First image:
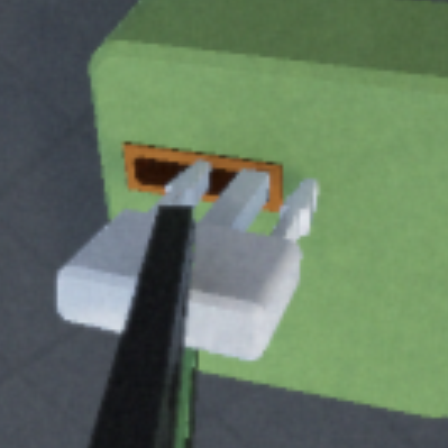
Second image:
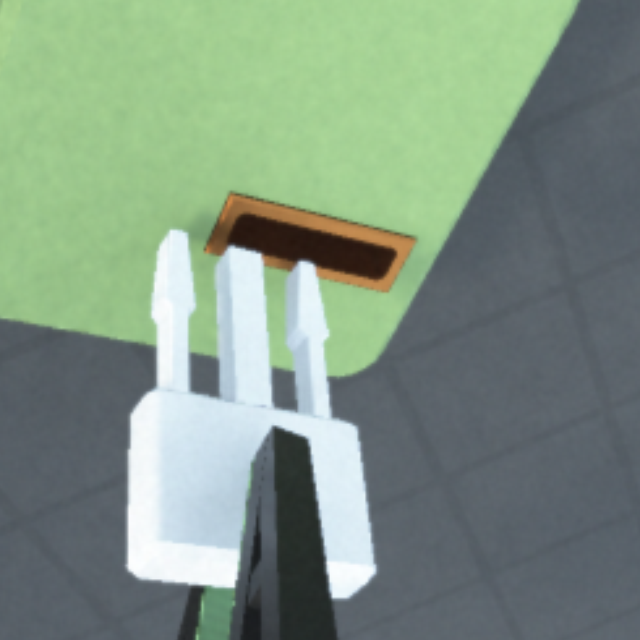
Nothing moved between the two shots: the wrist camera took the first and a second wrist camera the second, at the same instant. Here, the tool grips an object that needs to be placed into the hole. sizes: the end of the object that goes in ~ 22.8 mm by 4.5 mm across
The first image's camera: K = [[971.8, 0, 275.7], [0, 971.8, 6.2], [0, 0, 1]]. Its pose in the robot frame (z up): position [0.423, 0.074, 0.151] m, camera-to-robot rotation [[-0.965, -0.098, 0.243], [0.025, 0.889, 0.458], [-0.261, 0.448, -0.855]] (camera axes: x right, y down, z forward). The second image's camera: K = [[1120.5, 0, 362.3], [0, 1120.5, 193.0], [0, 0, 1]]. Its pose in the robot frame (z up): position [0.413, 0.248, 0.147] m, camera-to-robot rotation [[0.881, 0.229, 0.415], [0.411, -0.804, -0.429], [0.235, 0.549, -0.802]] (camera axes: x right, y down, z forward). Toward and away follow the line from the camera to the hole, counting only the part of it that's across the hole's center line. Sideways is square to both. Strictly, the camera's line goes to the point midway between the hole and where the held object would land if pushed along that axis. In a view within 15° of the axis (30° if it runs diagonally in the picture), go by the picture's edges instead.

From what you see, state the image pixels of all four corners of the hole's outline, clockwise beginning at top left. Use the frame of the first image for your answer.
(132, 155), (269, 175), (270, 204), (135, 183)
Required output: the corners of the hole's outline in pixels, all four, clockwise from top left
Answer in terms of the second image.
(239, 211), (400, 249), (382, 282), (223, 246)
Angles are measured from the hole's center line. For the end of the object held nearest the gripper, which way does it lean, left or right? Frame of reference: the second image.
left
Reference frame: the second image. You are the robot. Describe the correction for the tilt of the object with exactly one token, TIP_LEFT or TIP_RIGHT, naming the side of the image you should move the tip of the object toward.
TIP_LEFT
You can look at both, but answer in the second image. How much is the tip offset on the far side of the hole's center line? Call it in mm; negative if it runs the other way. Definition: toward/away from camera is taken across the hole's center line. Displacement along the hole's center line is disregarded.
-4
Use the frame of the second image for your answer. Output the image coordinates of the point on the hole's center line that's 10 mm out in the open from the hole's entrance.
(329, 293)
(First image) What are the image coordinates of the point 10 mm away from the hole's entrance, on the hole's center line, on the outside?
(180, 217)
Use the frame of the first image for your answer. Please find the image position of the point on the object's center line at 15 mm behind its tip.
(227, 220)
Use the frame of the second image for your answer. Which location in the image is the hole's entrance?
(314, 248)
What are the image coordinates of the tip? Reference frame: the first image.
(256, 182)
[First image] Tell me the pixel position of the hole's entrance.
(200, 179)
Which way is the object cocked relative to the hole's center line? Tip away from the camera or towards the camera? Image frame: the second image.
Towards
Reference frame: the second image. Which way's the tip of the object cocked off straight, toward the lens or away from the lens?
Toward
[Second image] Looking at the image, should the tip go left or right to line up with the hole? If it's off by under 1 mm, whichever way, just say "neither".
Right
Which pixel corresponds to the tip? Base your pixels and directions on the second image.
(238, 257)
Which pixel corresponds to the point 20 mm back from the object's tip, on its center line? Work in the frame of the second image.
(245, 388)
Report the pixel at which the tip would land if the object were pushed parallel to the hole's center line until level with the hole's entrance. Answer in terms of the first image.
(259, 175)
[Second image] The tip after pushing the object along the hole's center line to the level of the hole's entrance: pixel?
(235, 247)
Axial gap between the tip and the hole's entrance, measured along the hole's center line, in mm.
2 mm
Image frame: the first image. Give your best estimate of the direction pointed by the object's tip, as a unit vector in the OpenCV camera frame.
[0.26, -0.20, 0.95]
